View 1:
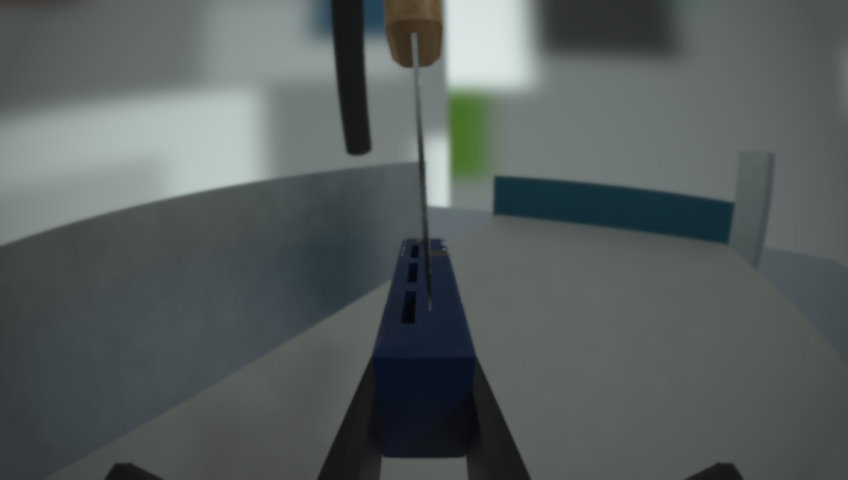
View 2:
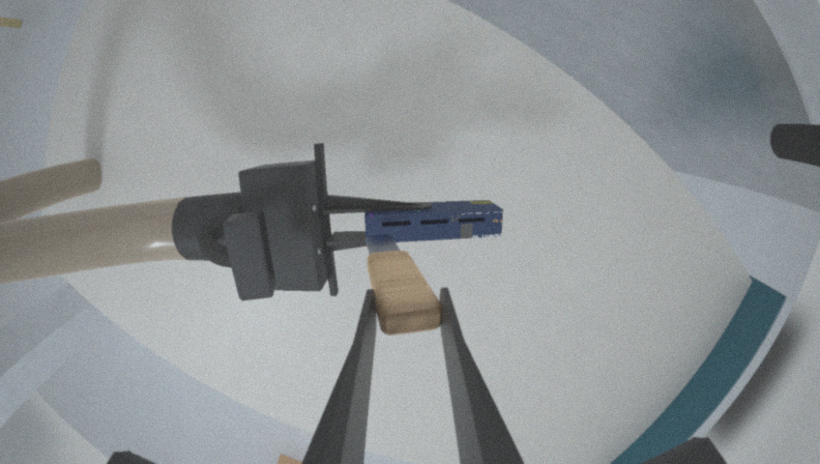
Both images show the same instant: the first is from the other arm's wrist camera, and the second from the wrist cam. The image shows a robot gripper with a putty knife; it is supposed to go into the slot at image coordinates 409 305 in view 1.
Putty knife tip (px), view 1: [430, 302]
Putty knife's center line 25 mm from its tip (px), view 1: [423, 190]
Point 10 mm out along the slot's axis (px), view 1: [408, 270]
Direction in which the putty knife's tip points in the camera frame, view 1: [0.06, 0.99, 0.12]
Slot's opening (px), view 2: [396, 223]
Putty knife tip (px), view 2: [377, 234]
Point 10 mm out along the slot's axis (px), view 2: [396, 227]
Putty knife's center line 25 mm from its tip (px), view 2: [381, 244]
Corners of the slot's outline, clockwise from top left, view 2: [381, 222], [410, 220], [410, 225], [382, 226]
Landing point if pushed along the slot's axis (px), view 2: [377, 231]
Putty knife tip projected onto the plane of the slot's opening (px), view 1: [430, 330]
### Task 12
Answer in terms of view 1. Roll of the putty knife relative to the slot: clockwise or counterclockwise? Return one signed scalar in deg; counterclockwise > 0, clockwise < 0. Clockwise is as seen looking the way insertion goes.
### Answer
-1
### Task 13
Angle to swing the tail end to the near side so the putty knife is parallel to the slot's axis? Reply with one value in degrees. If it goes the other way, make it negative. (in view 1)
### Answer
7
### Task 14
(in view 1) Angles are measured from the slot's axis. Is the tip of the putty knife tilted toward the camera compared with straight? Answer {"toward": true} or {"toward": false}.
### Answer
{"toward": true}
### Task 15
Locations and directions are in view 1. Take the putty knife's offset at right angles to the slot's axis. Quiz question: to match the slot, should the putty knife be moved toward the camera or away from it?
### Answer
Away from it
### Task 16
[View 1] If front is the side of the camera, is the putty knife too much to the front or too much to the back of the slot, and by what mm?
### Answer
Too much to the front, 13.8 mm.
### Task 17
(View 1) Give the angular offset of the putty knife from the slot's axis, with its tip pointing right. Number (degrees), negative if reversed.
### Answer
3
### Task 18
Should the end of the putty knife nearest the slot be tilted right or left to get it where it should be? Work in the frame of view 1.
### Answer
left
